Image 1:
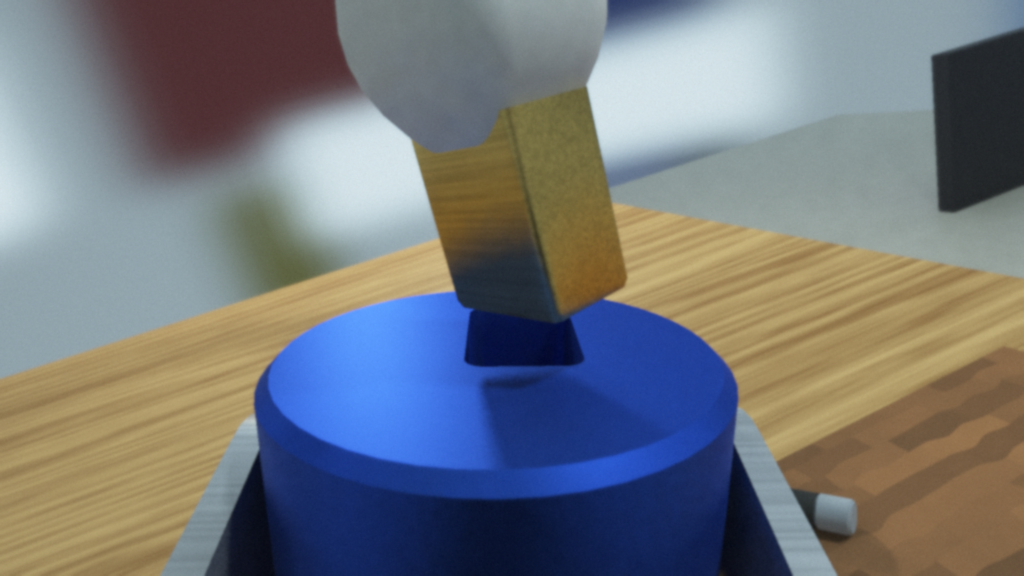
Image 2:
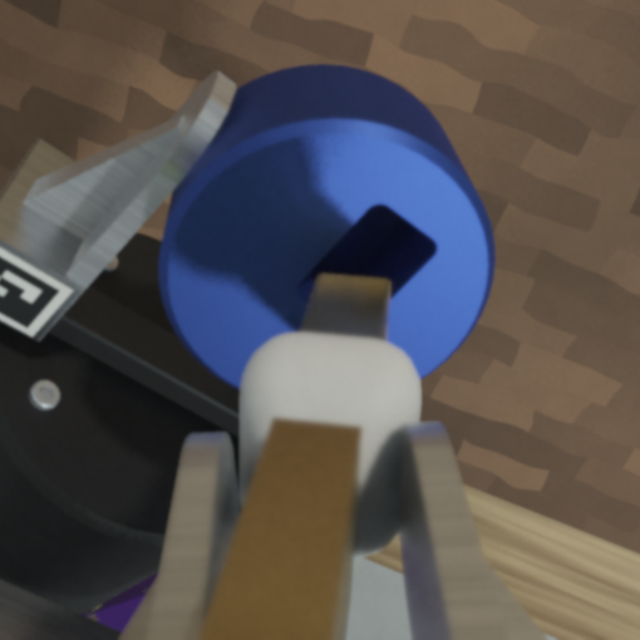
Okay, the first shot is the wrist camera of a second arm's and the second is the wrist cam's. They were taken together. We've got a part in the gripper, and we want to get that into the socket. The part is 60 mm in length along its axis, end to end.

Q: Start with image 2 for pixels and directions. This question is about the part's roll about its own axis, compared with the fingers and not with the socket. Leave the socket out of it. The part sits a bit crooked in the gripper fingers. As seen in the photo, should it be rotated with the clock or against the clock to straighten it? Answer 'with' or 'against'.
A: against

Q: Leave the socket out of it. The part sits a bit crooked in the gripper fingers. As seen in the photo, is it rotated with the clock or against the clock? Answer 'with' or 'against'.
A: with

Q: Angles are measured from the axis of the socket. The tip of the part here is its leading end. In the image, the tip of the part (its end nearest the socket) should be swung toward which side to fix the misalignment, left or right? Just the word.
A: left

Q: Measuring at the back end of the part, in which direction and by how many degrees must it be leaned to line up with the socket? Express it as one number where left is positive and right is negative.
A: -9°

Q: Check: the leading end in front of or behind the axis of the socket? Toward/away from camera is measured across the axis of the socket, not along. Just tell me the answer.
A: behind

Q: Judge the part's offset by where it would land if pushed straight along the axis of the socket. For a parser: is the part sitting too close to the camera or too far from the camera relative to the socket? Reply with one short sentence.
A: It is too far from the camera.

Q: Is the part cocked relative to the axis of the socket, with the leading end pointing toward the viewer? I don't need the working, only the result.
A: no

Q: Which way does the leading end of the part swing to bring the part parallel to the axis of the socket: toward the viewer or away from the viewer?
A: toward

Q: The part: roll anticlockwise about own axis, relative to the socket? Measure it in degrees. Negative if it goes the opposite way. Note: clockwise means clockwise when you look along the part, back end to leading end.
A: 38

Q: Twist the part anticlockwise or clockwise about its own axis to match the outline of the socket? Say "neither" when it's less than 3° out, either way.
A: clockwise

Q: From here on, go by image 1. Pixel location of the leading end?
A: (539, 296)

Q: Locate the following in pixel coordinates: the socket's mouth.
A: (521, 333)

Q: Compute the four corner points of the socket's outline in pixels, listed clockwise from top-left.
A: (470, 308), (566, 307), (587, 365), (462, 367)

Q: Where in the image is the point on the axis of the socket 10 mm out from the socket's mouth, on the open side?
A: (521, 240)

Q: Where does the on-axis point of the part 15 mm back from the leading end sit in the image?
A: (499, 139)

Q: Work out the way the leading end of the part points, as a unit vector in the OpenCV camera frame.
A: [0.25, 0.93, 0.27]

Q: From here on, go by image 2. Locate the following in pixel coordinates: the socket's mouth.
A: (366, 269)

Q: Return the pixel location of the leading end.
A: (351, 328)

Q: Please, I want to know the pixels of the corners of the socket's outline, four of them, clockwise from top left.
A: (377, 198), (443, 247), (356, 334), (291, 292)

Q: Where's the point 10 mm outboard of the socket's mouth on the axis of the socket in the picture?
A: (375, 312)

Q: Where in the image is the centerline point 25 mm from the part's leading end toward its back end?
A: (329, 436)

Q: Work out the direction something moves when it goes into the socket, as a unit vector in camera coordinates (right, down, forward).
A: [-0.05, -0.52, 0.85]

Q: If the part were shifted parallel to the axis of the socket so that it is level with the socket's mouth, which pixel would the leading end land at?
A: (347, 304)

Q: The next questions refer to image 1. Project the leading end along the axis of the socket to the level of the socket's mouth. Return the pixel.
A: (539, 353)

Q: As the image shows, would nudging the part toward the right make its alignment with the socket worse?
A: Yes

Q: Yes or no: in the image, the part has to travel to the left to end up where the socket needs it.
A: Yes

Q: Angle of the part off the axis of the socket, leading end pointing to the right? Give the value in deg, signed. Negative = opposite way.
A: 14

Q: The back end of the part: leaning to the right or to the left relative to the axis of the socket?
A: left
